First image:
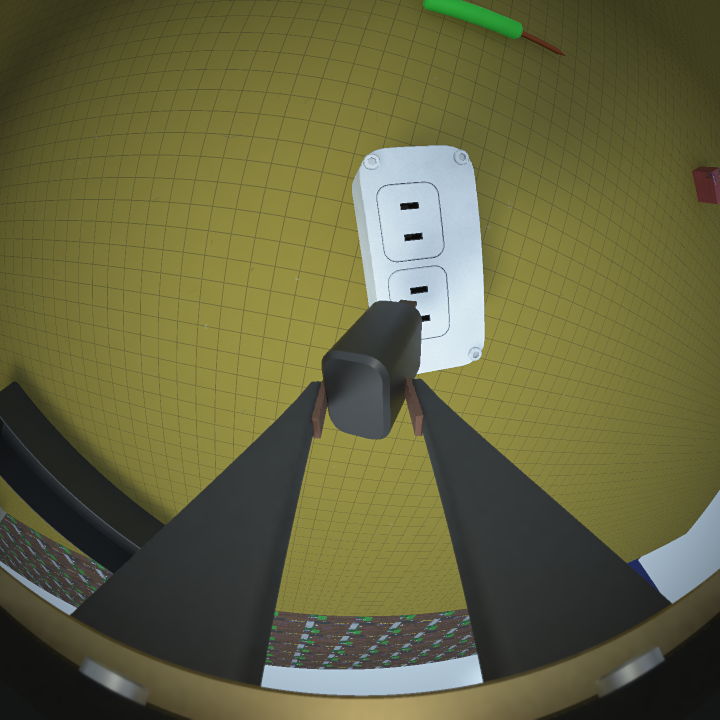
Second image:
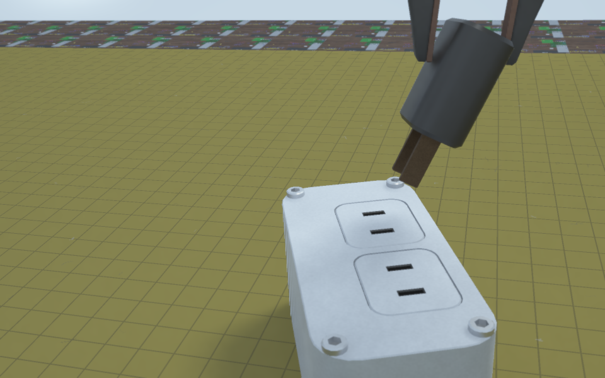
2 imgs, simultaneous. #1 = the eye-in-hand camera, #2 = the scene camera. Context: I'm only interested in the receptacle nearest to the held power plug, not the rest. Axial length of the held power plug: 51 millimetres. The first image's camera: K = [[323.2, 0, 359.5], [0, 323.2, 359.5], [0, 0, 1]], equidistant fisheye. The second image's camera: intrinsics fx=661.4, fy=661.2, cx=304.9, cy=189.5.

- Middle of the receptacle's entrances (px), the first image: (420, 304)
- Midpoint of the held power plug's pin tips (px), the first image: (408, 317)
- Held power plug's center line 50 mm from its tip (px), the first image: (356, 399)
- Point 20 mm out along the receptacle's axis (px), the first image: (434, 317)
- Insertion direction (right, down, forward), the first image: [-0.09, -0.40, 0.91]
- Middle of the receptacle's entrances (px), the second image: (377, 222)
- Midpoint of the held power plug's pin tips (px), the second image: (403, 178)
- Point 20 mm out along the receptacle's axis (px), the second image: (377, 166)
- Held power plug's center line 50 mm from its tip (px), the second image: (478, 33)
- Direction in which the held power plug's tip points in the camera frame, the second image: [-0.42, 0.88, 0.24]
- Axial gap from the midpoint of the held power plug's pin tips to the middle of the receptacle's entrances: 14.8 mm
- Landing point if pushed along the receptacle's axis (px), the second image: (403, 219)
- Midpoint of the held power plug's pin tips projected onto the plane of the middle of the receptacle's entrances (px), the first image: (400, 307)
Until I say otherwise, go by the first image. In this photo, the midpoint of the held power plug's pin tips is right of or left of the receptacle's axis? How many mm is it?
Left, 8.5 mm
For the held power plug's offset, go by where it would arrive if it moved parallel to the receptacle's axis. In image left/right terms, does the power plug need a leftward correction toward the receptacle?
No
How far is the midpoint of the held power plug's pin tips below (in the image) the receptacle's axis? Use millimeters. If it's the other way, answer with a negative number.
1.4
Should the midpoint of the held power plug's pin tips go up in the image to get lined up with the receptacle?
Yes
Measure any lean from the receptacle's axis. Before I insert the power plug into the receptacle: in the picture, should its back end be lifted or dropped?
Lifted
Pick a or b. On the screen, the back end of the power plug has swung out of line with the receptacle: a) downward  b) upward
a
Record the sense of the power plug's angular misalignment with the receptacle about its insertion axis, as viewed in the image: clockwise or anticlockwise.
clockwise
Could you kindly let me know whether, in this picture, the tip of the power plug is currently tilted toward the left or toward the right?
The tip is tilted toward the right.
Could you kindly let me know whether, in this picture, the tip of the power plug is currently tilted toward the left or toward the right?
The tip is tilted toward the right.
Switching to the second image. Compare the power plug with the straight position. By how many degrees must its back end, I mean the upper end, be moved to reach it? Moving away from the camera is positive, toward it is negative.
-14°
